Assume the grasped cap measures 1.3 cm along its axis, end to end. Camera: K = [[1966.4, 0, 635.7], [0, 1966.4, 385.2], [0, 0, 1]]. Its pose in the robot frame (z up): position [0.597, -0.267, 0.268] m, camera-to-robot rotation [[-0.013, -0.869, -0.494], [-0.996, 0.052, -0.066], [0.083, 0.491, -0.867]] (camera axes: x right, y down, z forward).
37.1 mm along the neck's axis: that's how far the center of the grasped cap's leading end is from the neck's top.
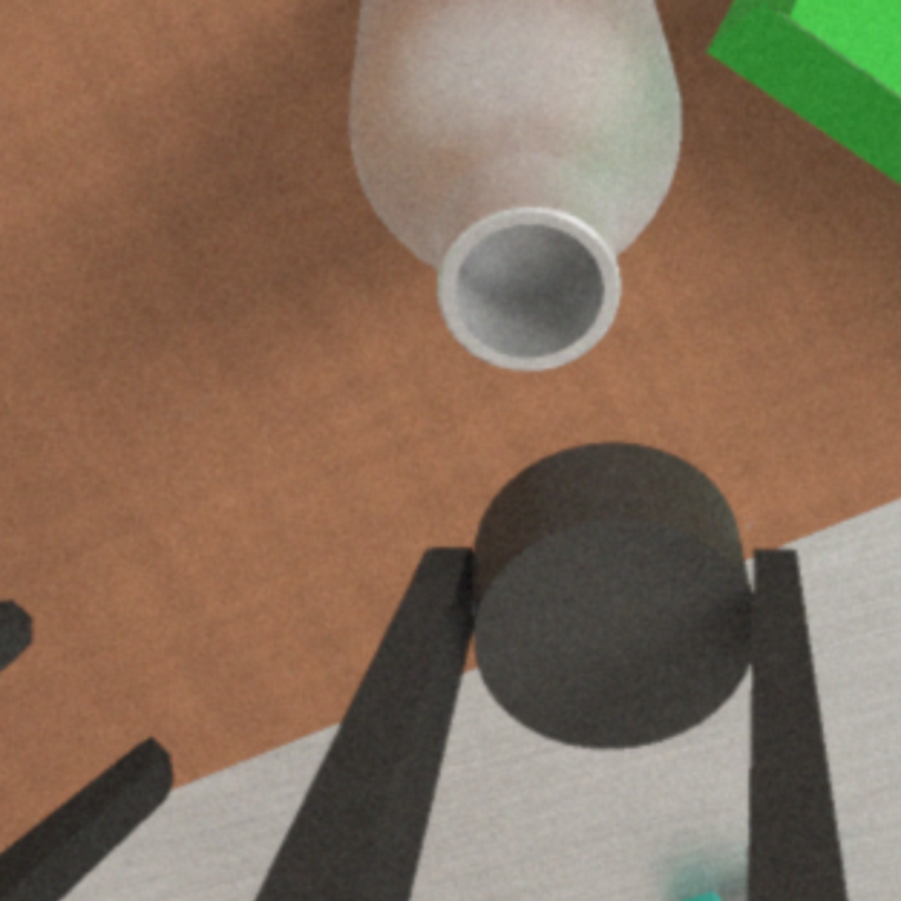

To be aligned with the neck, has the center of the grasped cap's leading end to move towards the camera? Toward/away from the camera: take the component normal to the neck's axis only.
Yes
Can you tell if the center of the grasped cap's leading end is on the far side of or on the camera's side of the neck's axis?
Far side
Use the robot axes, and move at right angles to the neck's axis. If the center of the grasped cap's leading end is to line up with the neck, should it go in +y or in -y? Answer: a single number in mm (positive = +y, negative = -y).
5
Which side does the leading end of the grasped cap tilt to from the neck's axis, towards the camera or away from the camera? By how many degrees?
0 deg
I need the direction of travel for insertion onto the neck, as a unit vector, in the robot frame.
[0.00, 0.00, -1.00]
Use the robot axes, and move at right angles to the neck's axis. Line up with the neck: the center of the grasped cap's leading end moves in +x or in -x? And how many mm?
8 mm +x
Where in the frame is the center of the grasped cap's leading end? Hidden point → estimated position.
(607, 554)
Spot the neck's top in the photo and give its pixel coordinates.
(529, 292)
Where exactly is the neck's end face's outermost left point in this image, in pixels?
(438, 301)
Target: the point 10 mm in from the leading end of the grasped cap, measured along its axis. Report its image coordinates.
(614, 620)
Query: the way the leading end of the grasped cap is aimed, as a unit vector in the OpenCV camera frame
[-0.07, -0.49, 0.87]
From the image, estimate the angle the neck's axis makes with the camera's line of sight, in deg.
27
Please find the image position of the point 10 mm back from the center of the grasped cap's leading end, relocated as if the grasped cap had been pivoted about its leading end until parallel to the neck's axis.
(615, 620)
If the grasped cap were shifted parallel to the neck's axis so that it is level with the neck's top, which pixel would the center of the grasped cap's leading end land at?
(582, 358)
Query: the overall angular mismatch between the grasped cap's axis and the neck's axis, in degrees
1
